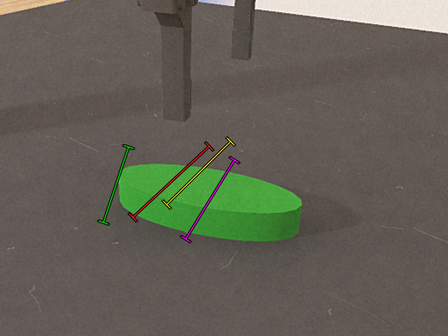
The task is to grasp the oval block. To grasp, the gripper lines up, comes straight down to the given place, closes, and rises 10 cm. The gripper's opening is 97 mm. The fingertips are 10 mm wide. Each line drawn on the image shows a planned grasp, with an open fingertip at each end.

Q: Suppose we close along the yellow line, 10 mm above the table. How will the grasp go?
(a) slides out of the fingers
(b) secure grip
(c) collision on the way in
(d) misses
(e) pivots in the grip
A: c
